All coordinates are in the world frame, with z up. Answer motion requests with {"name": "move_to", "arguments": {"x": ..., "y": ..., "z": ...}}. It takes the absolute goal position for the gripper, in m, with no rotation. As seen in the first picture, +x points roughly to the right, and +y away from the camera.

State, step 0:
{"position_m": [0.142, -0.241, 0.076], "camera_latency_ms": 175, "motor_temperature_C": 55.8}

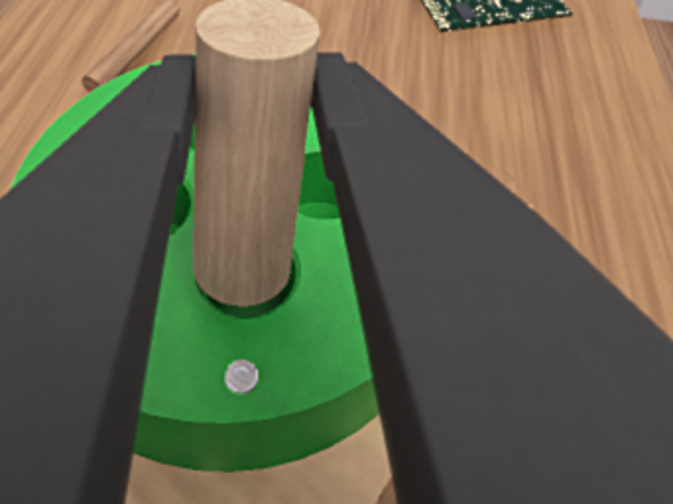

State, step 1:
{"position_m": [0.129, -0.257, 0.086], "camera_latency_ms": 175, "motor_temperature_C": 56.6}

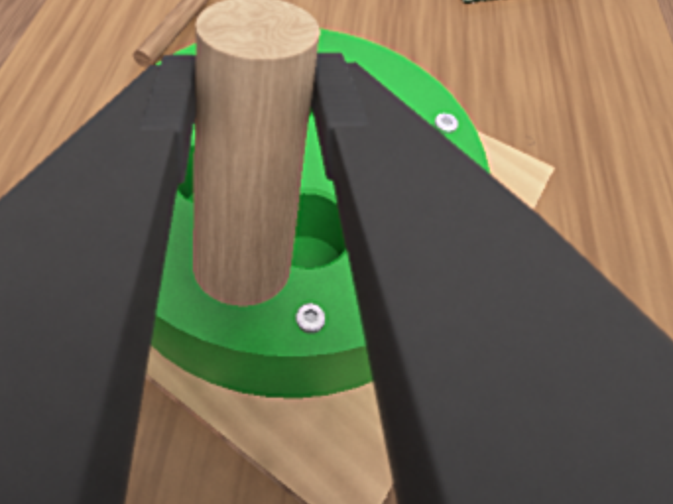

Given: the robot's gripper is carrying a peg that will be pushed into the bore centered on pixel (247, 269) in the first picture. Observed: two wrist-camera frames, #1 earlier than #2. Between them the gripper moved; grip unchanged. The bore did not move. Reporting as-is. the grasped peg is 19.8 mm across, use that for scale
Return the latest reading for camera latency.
175 ms

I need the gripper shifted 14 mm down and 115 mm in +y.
{"name": "move_to", "arguments": {"x": 0.129, "y": -0.142, "z": 0.072}}

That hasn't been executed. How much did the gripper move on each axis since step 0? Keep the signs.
[-0.013, -0.016, 0.010]
